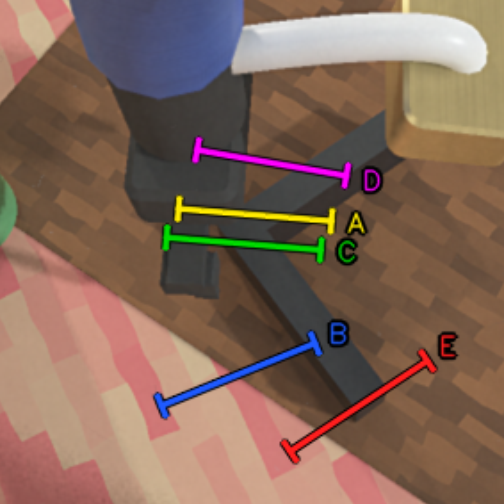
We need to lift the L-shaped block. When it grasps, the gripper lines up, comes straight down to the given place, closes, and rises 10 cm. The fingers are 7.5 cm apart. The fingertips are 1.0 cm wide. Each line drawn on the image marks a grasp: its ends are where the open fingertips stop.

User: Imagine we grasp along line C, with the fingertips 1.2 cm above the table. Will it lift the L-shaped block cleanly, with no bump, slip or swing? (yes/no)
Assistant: yes
